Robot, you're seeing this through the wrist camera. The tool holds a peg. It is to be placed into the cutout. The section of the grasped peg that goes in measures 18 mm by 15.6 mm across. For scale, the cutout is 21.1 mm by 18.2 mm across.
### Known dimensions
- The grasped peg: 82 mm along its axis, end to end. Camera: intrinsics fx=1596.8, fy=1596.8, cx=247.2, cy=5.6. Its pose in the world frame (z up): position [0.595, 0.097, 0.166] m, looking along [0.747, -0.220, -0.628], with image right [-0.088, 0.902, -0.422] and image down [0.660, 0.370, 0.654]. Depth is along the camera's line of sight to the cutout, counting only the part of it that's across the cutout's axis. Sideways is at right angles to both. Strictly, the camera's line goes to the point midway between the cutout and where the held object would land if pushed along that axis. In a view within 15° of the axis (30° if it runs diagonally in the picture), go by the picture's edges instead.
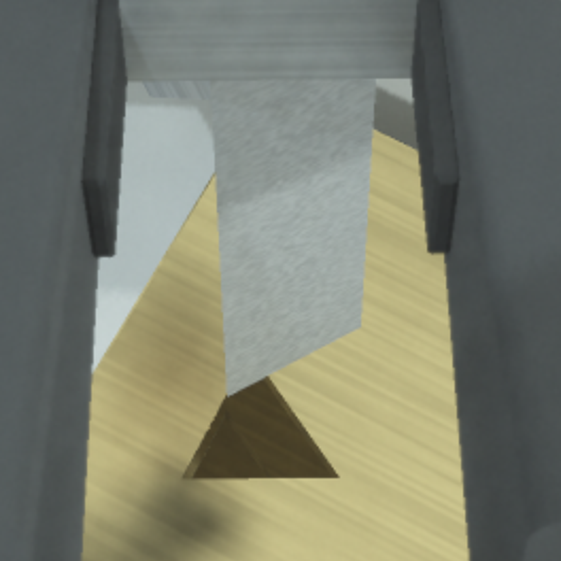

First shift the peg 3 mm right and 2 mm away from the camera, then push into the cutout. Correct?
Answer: Not yet. Swing the peg's back end 11.7° right, pivoting on its tip. Roll it 25.0° clockwise, as seen from its back end. Then make that move, and guide it straight in.
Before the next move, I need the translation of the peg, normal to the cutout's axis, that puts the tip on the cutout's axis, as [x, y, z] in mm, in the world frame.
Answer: [0.3, 3.0, -1.9]
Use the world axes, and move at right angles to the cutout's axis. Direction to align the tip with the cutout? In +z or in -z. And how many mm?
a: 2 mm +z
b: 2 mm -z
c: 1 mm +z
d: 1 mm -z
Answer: b
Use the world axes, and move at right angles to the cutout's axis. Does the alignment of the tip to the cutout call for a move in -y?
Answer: no
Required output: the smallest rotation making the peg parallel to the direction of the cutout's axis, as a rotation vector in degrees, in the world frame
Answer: [0, 0, -12]
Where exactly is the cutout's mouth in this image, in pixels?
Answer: (257, 434)
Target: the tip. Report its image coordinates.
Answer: (272, 328)
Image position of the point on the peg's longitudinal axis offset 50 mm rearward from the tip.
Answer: (268, 38)
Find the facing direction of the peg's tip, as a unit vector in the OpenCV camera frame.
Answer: [0.02, 0.69, 0.72]
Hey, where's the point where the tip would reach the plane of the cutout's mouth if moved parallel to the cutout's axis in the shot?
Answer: (230, 434)
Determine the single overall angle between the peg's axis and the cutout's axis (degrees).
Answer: 11.7°
